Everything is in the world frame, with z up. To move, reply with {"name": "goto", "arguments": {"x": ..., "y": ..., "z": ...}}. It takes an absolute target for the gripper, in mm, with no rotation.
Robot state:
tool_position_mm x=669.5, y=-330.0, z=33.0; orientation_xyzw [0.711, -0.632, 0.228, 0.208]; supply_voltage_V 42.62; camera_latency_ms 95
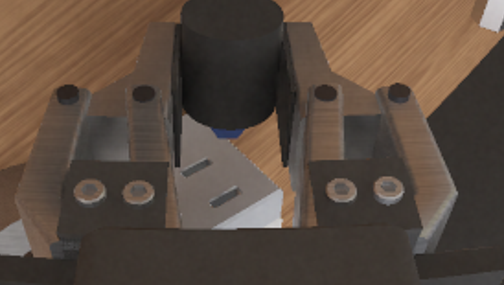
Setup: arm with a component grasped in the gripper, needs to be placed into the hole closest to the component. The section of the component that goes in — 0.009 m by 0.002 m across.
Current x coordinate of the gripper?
669.5 mm
